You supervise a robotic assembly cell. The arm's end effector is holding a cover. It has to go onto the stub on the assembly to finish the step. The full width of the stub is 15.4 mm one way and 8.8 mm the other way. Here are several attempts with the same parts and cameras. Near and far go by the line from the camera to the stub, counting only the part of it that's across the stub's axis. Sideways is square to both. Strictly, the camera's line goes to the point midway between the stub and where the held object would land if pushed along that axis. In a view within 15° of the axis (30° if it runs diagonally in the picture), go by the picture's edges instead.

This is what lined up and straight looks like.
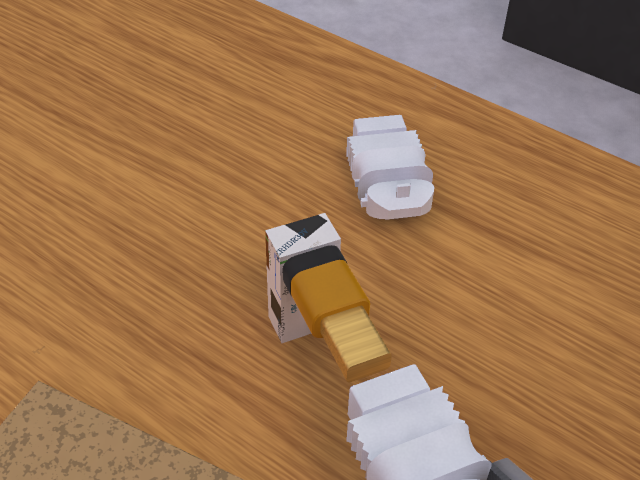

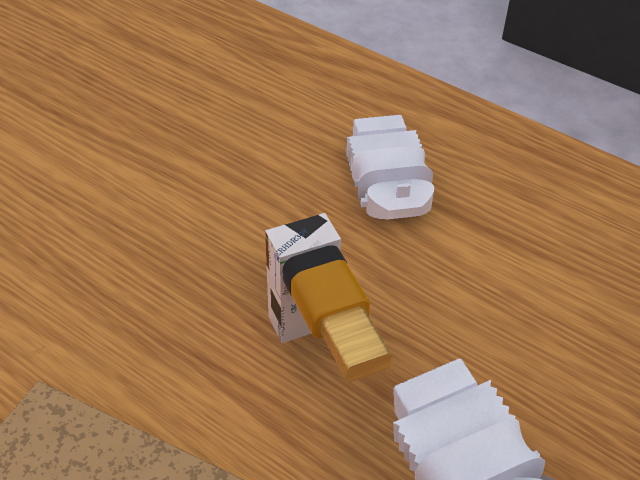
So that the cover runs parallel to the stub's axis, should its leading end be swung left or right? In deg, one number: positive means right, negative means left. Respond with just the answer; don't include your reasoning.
0
